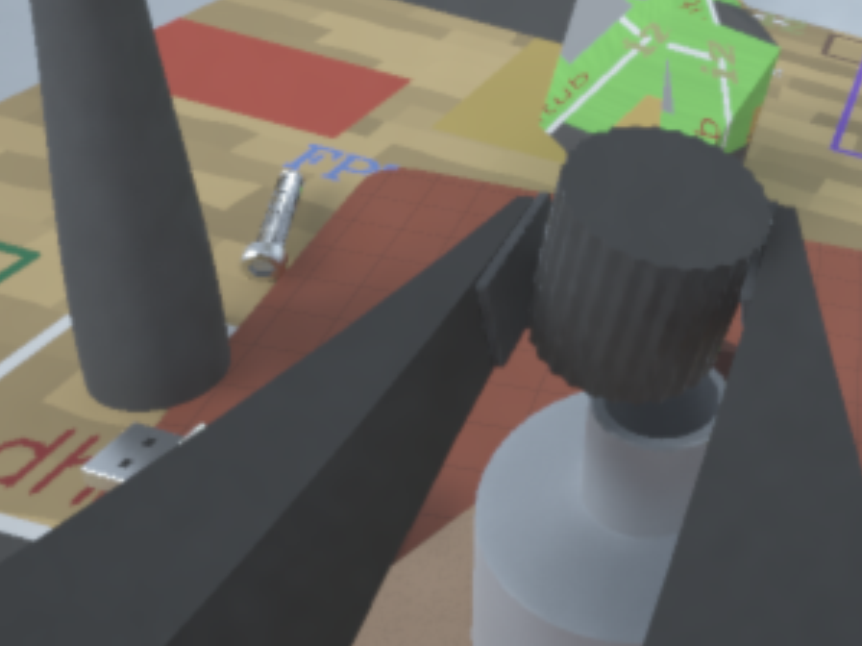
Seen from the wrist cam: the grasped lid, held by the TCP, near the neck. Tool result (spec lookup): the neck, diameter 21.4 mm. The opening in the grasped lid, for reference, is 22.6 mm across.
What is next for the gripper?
Swing the grasped lid's back end 8° left and 6° away from the camera, pivoting on its bottom. Move the grasped lid 6.6 mm right and 2.5 mm toward the camera. Then push it straight on.

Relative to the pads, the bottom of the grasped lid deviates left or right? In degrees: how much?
21° left
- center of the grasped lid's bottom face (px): (626, 326)
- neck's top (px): (662, 395)
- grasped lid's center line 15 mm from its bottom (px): (649, 254)
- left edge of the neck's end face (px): (592, 389)
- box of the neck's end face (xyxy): [592, 349, 729, 446]
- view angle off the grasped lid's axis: 43°

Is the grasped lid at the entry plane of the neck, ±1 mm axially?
no
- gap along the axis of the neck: 10.8 mm
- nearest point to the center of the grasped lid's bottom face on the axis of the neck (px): (670, 341)
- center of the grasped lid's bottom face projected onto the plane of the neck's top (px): (619, 379)
